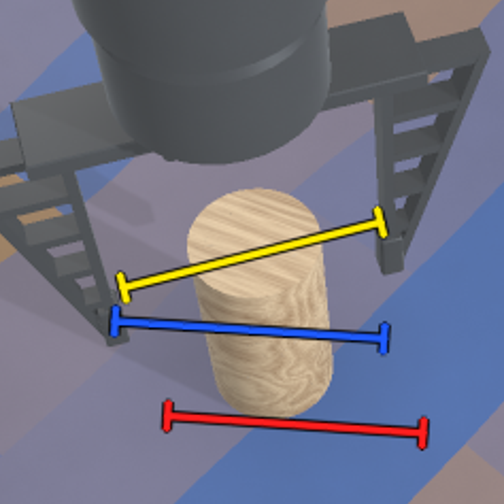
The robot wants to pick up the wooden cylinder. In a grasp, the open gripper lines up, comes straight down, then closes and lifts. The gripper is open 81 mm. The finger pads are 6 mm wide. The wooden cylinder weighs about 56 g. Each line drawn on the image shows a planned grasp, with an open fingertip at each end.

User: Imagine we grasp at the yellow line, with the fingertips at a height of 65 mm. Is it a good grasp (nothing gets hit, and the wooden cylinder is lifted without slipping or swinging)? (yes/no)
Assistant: yes
